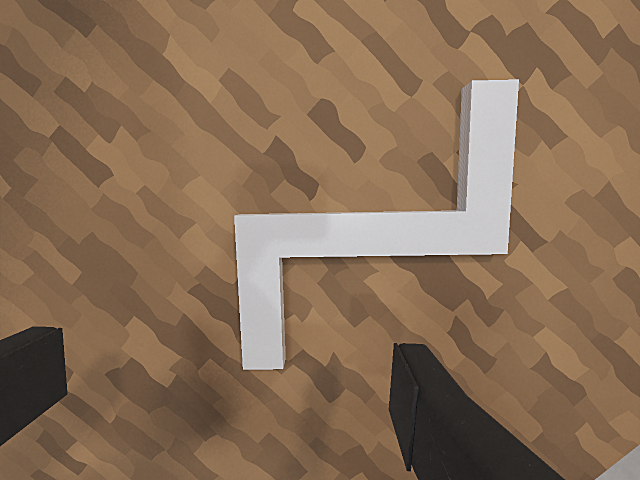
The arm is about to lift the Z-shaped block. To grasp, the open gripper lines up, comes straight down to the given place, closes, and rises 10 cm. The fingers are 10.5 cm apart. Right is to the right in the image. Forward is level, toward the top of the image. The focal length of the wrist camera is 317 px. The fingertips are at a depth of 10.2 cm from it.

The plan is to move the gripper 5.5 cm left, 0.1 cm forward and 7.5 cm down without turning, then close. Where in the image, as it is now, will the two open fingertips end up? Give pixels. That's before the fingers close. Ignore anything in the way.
[76, 288] and [263, 296]

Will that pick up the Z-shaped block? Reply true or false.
false

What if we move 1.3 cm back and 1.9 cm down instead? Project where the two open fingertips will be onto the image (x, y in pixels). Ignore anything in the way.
[109, 365] and [379, 378]

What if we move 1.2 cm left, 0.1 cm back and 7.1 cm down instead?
[149, 295] and [342, 303]
